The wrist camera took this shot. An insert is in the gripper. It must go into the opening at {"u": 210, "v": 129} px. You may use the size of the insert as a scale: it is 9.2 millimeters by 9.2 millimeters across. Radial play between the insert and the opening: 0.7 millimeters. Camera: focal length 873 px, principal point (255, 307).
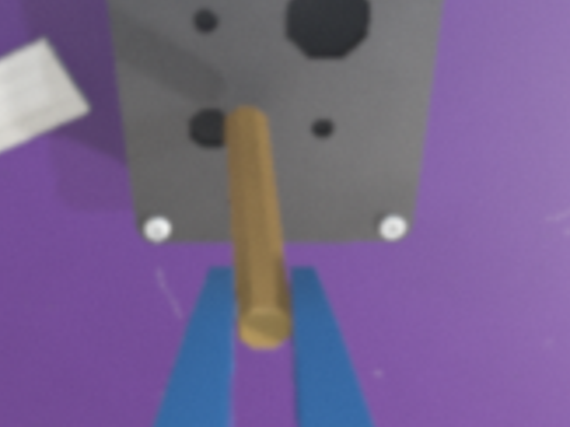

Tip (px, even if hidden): (246, 124)
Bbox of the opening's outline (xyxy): [187, 109, 233, 149]
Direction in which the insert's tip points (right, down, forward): [-0.06, -0.67, 0.74]
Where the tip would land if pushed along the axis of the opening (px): (246, 109)
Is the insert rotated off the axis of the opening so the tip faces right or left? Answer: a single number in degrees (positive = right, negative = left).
-3.2
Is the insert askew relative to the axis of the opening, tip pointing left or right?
Left
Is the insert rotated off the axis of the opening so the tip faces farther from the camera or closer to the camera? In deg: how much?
0.0 degrees
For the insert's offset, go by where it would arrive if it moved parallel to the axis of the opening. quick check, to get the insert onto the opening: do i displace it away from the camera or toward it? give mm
away from the camera, 5.8 mm
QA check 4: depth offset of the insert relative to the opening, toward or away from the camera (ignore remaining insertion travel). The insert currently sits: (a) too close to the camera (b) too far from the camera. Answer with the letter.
a
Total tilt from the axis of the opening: 3.2 degrees
